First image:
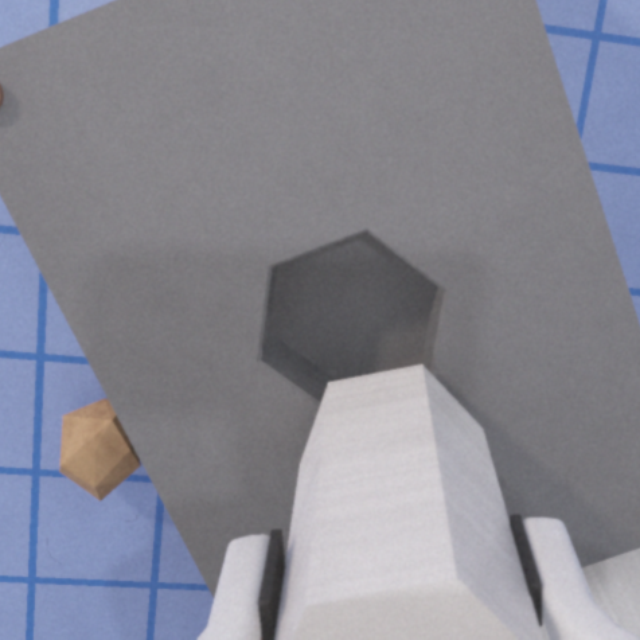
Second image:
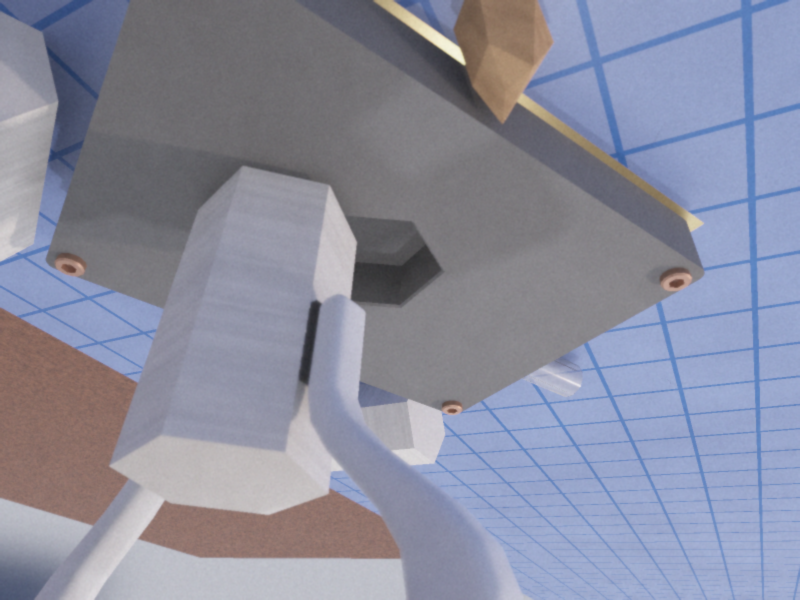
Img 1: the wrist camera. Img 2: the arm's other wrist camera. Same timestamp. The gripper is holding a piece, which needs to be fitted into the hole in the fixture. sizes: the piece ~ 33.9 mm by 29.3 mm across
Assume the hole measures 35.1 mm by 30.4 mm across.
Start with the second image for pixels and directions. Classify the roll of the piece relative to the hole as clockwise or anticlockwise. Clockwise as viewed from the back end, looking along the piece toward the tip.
clockwise
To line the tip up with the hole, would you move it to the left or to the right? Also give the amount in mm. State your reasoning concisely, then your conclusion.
Tip at [279, 226], hole at [368, 265]
Gap along the axis ≈ 2.2 mm
Pushed straight in, it lands at [281, 219]
Its miss has a component of 93.0 px to the left
Scale that way ≈ 4.46 px/mm
Offset = 93.0 / 4.46 = 20.9 mm
Answer: right, 20.9 mm
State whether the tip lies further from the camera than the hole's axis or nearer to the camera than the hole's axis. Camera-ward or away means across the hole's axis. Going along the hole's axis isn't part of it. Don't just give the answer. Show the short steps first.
The second image: tip at [279, 226], hole at [368, 265]
The first image: tip at [391, 446], hole at [351, 327]
Let g be the gap along the axis, d the offset away from the second image's camera, and s the offset to the right in the second image
s ≈ -20.8 mm
In the second image it looks -6.5 mm out along the axis: 0.76 g + 0.65 d + 0.06 s = -6.5
In the first image it looks 21.1 mm out along the axis: 0.37 g - 0.69 d - 0.63 s = 21.1
Solving: g = 2.1 mm, d = -10.5 mm
Answer: nearer
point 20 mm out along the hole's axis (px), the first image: [349, 376]
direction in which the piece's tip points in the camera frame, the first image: [-0.03, -0.26, 0.96]
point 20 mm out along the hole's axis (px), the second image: [361, 335]
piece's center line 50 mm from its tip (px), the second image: [229, 445]
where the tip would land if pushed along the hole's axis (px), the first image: [390, 440]
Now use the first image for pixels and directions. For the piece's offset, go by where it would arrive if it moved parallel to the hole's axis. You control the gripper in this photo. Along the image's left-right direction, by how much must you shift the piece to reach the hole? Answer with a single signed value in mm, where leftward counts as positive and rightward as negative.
+6.8 mm
